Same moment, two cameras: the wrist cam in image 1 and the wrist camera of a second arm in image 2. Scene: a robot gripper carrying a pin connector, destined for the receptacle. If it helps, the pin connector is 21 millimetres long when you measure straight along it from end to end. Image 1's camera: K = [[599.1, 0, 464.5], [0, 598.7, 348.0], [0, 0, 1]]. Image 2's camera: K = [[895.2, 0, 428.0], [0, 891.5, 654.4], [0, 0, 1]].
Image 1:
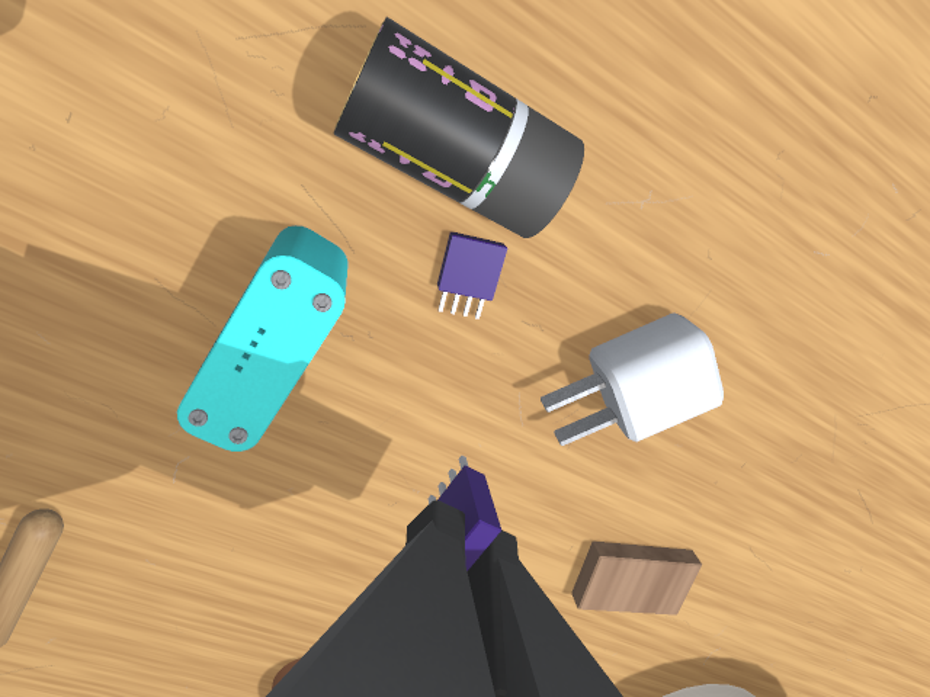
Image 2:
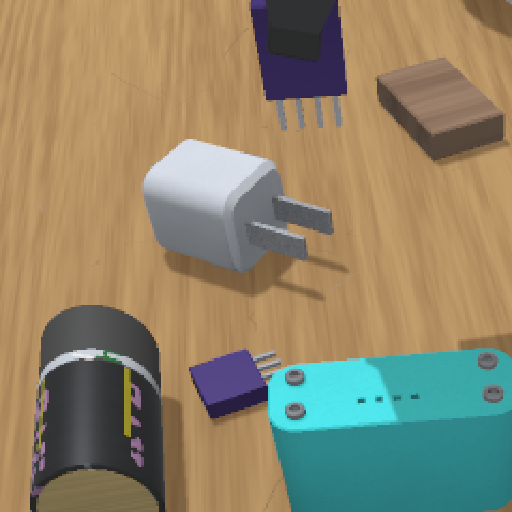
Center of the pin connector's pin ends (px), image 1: (446, 478)
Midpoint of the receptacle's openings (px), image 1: (249, 350)
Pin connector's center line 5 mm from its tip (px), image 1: (450, 494)
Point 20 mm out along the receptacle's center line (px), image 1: (231, 394)
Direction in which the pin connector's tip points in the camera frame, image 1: [-0.16, -0.41, 0.90]
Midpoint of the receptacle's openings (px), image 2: (388, 398)
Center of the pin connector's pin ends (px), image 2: (311, 127)
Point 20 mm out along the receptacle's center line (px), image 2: (380, 310)
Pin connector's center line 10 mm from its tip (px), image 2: (303, 70)
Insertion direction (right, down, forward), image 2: [0.03, 0.53, 0.85]
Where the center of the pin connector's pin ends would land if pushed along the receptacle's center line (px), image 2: (331, 272)
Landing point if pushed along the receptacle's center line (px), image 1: (430, 399)

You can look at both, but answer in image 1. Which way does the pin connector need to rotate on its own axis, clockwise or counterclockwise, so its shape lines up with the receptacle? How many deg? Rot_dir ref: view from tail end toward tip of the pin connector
0.0 deg

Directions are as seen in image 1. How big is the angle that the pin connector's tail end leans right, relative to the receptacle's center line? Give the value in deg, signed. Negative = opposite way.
0.4

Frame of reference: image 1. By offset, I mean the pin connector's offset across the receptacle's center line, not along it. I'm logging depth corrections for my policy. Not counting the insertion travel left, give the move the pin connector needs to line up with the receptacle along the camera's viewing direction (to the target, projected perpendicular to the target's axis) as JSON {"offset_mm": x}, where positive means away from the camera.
{"offset_mm": -10}

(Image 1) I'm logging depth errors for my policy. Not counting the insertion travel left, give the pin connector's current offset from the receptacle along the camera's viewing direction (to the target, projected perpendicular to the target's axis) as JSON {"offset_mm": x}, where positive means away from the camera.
{"offset_mm": 10}

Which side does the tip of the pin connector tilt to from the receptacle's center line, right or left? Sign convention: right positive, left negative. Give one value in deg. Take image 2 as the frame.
0.0
